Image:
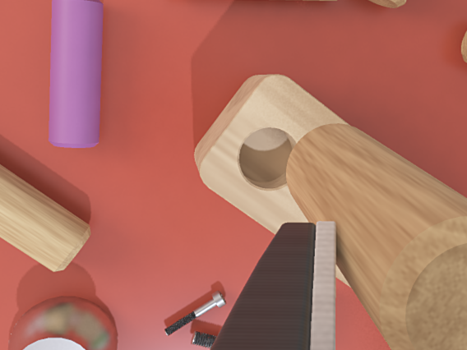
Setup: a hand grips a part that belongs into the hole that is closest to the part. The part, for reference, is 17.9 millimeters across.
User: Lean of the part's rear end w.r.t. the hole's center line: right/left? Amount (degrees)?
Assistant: 0.5° left
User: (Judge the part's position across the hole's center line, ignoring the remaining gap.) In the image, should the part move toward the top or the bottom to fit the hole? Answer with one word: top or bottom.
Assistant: bottom
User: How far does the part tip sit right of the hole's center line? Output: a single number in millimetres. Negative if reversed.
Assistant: +0.5
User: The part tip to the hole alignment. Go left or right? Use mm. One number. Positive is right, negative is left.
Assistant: -0.5
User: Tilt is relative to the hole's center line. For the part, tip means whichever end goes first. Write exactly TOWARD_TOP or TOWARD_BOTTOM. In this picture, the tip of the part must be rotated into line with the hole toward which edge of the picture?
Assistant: TOWARD_BOTTOM
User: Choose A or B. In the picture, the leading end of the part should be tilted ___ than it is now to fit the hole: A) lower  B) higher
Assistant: A
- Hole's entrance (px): [270, 158]
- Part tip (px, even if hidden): [331, 168]
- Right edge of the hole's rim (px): [300, 157]
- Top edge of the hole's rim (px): [269, 127]
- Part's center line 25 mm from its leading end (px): [371, 208]
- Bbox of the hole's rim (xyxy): [239, 127, 300, 188]
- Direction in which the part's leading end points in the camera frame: [-0.22, -0.20, 0.95]
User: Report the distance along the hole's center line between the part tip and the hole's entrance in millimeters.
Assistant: Can't tell exactly from nearly end-on: probably 57 to 77 mm. A side view would help.
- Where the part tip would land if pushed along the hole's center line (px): [271, 135]
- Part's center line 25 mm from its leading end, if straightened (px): [373, 191]
